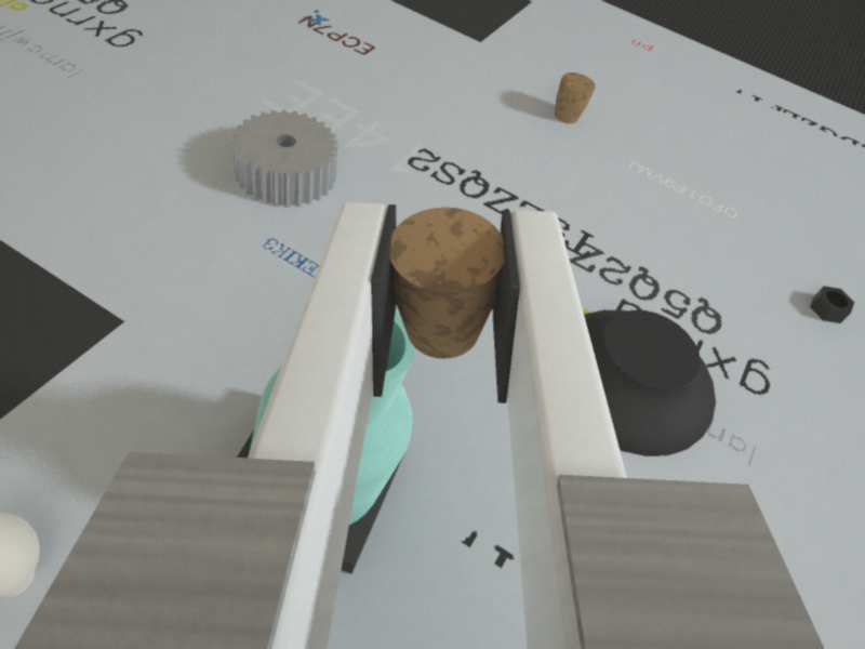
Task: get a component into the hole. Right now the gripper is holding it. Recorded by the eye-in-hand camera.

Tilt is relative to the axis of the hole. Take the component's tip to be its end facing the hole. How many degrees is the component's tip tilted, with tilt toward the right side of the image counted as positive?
15.6°
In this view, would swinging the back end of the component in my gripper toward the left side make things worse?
Yes
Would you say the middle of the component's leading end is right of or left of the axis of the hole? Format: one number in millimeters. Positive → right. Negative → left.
14.1
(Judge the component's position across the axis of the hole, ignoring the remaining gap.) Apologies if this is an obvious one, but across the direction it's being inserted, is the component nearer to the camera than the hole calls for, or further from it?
nearer
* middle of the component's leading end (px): [443, 328]
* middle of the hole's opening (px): [367, 339]
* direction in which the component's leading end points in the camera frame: [-0.02, 0.61, 0.79]
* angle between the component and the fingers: 70.8°
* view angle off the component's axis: 37.3°
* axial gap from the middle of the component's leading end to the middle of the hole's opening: 36.6 mm
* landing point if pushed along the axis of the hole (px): [396, 414]
